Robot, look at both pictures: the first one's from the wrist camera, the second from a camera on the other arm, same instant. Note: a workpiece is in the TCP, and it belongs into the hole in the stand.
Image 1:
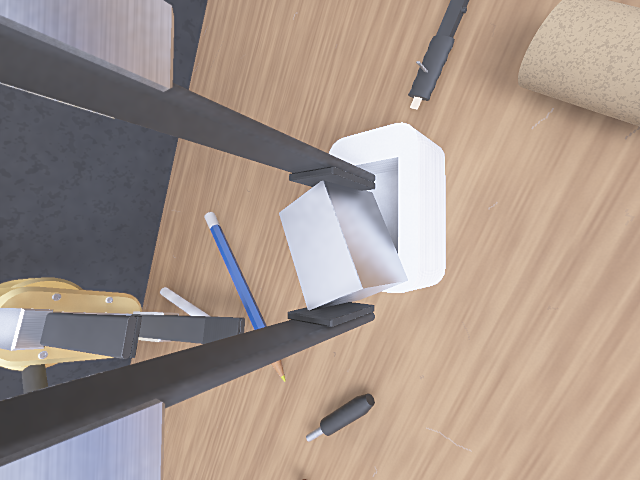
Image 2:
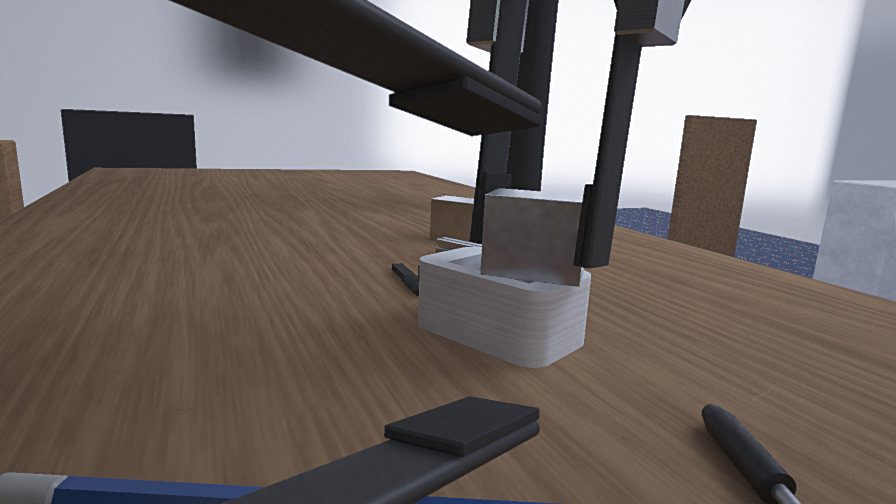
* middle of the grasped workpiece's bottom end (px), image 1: (366, 246)
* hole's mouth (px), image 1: (367, 212)
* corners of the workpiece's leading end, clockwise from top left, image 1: (331, 219), (372, 192), (408, 280), (359, 300)
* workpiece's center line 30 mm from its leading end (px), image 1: (319, 246)
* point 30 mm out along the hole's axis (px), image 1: (321, 204)
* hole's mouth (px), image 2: (505, 266)
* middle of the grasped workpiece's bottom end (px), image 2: (533, 273)
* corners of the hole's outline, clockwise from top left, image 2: (446, 261), (486, 252), (566, 271), (529, 283)
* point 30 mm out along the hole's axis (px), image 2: (510, 196)
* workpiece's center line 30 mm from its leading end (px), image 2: (539, 200)
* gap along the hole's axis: 0.1 mm
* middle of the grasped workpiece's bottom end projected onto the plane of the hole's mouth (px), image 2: (533, 273)
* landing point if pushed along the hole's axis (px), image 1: (366, 246)
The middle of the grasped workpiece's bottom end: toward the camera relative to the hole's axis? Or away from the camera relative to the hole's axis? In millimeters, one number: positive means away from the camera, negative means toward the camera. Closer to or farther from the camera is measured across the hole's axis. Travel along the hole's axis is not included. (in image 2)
-8.3
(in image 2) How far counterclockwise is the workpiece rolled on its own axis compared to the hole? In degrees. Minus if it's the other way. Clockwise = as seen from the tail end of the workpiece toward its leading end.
24
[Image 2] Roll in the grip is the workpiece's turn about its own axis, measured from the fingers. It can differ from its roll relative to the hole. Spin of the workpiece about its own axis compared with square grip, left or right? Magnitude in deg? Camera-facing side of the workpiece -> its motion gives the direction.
right, 24°
